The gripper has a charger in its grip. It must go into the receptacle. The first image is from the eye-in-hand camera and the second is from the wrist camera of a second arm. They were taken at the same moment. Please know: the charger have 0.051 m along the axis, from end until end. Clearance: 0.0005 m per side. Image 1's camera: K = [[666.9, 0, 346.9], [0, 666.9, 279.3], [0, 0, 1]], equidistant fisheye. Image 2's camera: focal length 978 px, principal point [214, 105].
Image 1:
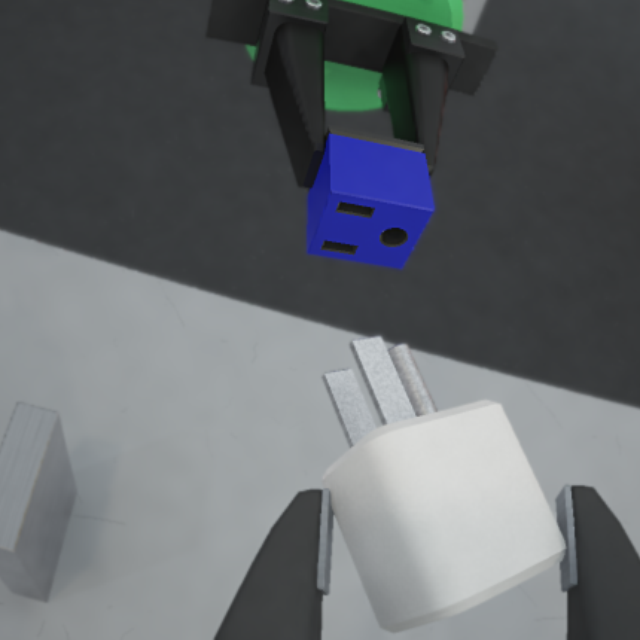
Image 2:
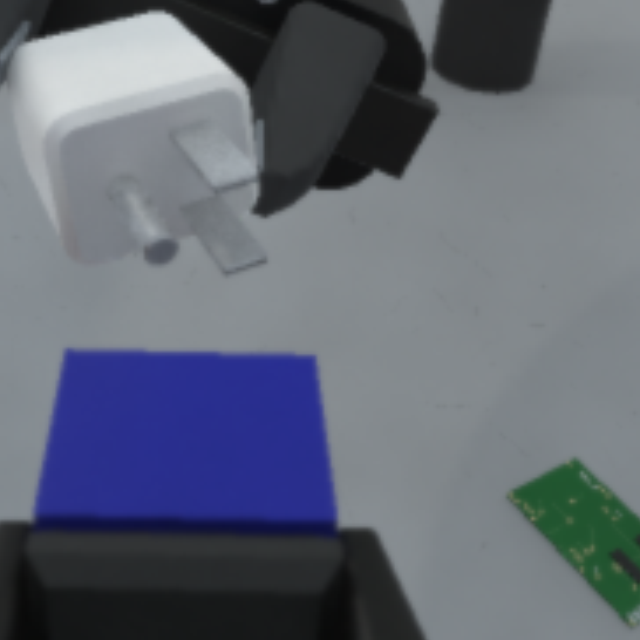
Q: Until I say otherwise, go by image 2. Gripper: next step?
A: Swing the charger's tail end 21.1° to the right and 3.9° toward the viewer, pivoting on its tip. Roll it 8.1° anticlockwise, as seen from its tail end. Move the charger 1.5 mm to the left and 0.7 mm away from the viewer. Then push it straight in.
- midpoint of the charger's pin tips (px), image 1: [371, 352]
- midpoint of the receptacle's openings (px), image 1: [369, 233]
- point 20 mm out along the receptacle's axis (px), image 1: [374, 305]
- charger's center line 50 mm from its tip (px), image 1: [477, 595]
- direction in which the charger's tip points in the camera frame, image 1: [-0.36, -0.82, 0.44]
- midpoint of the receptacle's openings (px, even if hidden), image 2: [188, 431]
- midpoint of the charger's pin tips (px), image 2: [205, 238]
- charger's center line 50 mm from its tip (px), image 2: [101, 93]
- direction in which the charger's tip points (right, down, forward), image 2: [0.36, 0.38, -0.85]
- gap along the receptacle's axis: 32.0 mm
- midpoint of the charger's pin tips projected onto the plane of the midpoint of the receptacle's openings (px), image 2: [203, 426]
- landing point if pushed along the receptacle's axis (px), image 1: [363, 230]
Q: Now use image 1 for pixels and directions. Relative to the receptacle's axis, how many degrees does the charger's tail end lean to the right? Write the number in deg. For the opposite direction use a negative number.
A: 18.3
